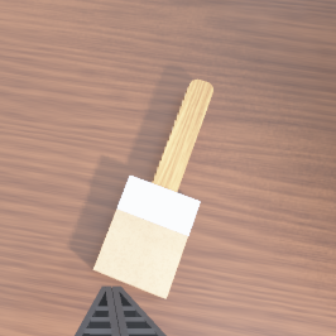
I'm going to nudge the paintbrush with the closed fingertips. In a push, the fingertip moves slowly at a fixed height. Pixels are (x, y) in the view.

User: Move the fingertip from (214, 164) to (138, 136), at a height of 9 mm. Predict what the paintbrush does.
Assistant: It slides, and turns counterclockwise by about 30° (seen from above).

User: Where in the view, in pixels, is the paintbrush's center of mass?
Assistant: (159, 199)

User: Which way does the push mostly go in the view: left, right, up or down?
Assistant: left
